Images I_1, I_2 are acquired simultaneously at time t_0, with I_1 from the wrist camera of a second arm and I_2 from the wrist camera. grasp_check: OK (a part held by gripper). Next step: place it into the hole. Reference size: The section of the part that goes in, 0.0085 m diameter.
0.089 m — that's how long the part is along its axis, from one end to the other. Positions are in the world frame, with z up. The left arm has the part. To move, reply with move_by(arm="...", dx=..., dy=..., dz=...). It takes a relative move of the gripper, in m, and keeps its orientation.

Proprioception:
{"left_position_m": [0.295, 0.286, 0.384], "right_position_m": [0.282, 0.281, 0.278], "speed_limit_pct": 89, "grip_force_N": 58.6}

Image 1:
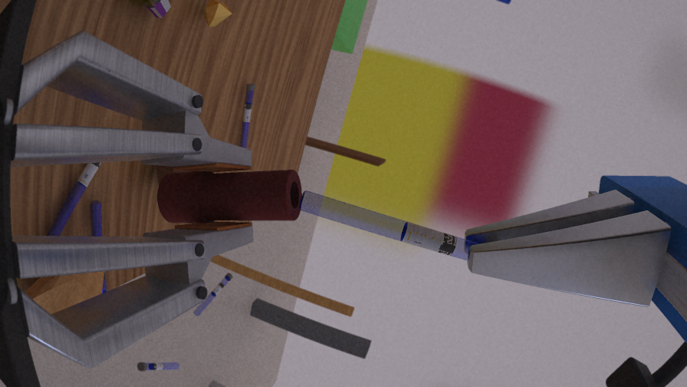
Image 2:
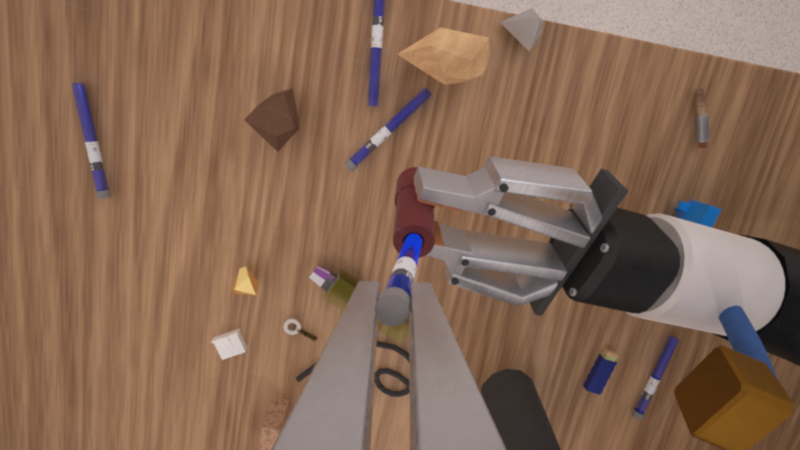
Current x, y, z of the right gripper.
[0.282, 0.281, 0.278]
